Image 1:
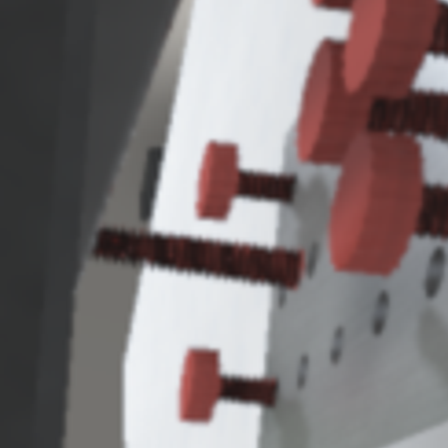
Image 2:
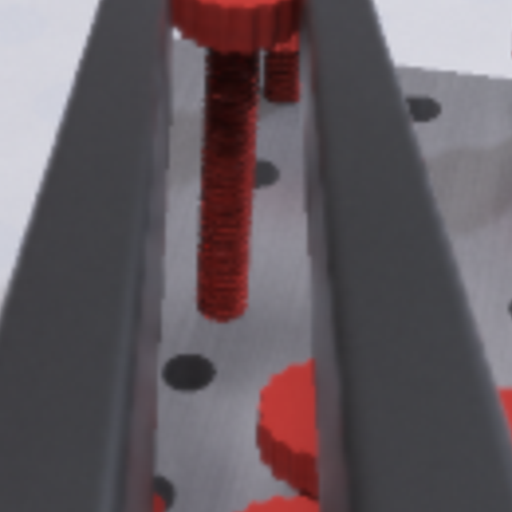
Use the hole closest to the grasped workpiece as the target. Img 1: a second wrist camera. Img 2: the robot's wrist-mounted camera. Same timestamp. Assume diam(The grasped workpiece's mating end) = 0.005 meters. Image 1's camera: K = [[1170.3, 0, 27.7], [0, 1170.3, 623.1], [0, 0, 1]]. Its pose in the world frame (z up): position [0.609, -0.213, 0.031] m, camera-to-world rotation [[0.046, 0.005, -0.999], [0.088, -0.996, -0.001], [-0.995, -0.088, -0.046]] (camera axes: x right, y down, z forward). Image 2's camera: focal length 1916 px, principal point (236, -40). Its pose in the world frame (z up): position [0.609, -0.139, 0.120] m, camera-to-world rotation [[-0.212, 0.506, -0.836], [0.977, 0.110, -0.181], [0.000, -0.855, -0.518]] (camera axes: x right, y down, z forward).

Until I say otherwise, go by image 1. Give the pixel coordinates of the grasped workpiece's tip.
(299, 270)
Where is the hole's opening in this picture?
(380, 313)
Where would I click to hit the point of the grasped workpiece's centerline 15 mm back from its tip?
(172, 253)
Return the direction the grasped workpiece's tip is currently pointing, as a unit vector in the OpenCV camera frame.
[0.99, 0.13, 0.03]
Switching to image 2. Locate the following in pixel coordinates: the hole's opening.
(188, 372)
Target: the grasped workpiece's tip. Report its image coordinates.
(221, 306)
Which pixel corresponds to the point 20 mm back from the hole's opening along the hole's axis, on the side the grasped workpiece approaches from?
(185, 213)
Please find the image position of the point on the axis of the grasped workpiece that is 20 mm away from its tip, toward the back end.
(229, 135)
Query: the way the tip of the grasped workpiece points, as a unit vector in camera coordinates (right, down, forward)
[-0.04, 0.86, 0.51]
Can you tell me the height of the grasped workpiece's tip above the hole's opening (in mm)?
10
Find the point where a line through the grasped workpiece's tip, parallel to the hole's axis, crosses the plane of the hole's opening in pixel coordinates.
(221, 387)
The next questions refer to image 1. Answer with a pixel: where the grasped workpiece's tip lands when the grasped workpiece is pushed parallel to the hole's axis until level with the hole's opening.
(387, 279)
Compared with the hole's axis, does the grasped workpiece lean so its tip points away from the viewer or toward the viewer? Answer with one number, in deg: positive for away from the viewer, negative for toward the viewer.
-2
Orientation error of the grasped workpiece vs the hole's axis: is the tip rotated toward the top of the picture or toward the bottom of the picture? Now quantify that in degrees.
2° down
